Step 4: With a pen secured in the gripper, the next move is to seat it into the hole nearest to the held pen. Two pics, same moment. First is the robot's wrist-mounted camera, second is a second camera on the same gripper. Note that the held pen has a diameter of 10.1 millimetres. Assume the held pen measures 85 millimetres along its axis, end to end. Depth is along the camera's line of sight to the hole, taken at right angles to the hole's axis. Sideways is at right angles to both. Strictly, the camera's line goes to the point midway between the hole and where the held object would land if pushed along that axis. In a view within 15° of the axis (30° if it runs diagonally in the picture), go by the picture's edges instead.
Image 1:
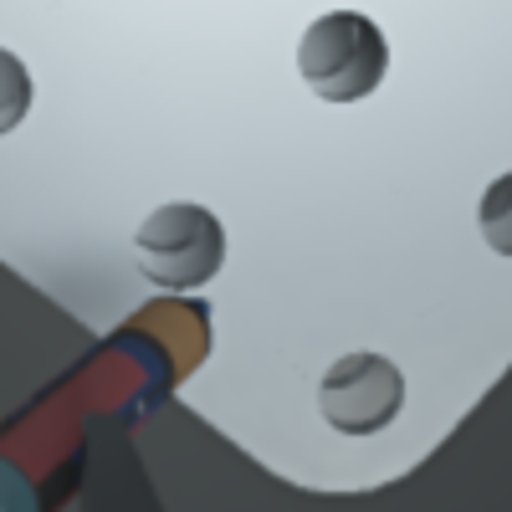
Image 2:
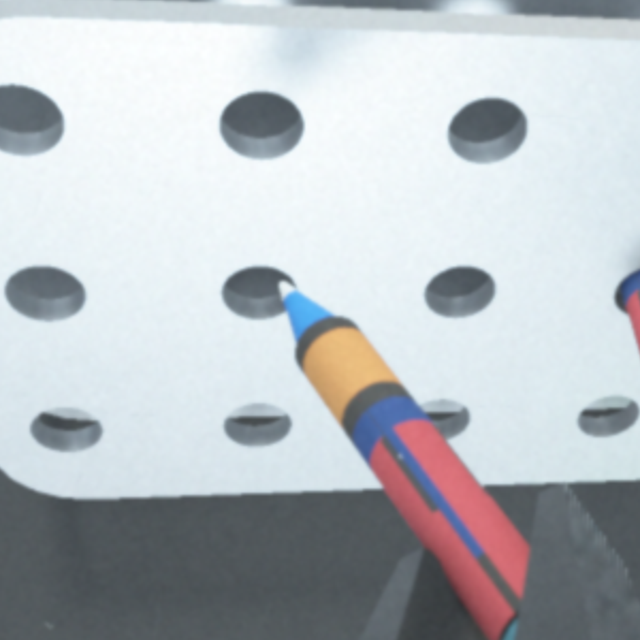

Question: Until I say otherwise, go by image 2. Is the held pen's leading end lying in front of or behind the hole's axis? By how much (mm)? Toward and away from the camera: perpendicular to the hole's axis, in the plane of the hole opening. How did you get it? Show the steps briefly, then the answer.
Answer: Image 2: leading end at [282, 284], hole at [261, 126]
Image 1: leading end at [208, 300], hole at [180, 246]
Let g be the gap along the axis, d the offset away from image 2's camera, and s the offset to the right in image 2
s ≈ 0.9 mm
In image 2 it looks 22.5 mm out along the axis: 0.62 g + 0.79 d = 22.5
In image 1 it looks 7.8 mm out along the axis: 0.27 g - 0.53 d - 0.8 s = 7.8
Solving: g = 34.4 mm, d = 1.5 mm
Final answer: behind, 1.5 mm

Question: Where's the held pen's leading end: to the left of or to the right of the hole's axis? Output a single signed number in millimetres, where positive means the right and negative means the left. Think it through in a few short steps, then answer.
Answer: Leading end at [282, 284], hole at [261, 126]
Gap along the axis ≈ 34.6 mm
Pushed straight in, it lands at [268, 133]
Its miss has a component of 5.6 px to the right
Scale that way ≈ 6.28 px/mm
Offset = 5.6 / 6.28 = 0.9 mm
Final answer: +0.9

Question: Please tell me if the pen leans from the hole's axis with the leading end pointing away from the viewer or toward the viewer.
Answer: away

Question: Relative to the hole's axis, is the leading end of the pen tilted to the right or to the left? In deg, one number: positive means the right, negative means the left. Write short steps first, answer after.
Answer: Leading end at [282, 284]
50 mm back along its center line: [432, 487]
If it were straight, that would be at [308, 563]
The difference has a component of 127.9 px to the right
At about 8.01 px/mm, that's 127.9 / 8.01 = 16.0 mm
Its back end leans asin(16.0 / 50) = 19° that way, so its leading end points to the left
Final answer: -19

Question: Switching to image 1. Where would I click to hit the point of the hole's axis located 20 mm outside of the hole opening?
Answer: [195, 283]

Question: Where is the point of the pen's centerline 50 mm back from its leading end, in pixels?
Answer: [84, 415]

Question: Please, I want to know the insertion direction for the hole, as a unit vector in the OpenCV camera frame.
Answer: [0.00, -0.34, 0.94]

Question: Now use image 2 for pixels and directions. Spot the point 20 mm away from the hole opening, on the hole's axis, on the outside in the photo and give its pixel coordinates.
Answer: [269, 210]

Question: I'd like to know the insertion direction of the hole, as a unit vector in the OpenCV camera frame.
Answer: [-0.16, -0.80, 0.58]

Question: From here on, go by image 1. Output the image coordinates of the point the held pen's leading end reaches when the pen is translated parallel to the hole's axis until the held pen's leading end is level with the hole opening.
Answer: [181, 235]

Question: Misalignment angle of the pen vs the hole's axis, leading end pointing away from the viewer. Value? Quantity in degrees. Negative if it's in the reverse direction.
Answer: +10
